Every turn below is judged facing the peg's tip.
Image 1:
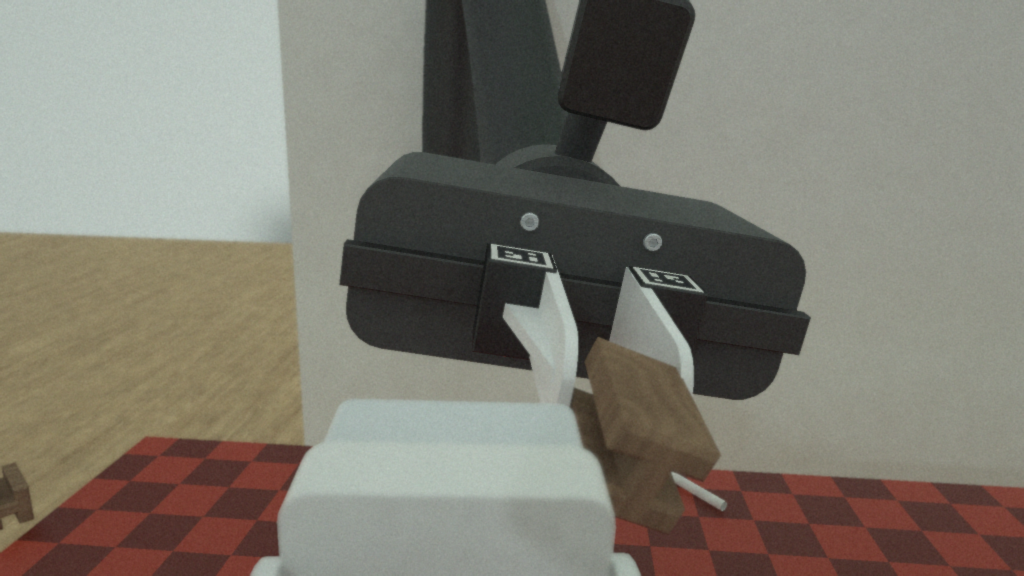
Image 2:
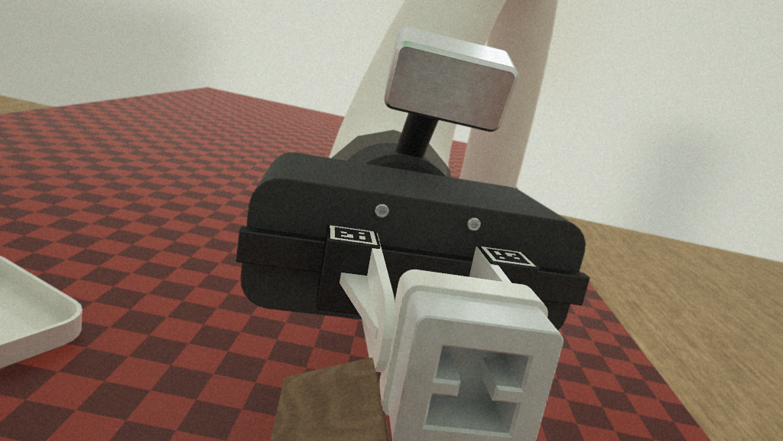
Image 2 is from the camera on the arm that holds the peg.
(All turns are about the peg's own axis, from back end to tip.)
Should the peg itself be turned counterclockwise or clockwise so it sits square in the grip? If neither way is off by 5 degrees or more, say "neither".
counterclockwise
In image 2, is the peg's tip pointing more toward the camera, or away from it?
away
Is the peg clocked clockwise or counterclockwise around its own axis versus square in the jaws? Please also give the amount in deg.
clockwise, 14 degrees
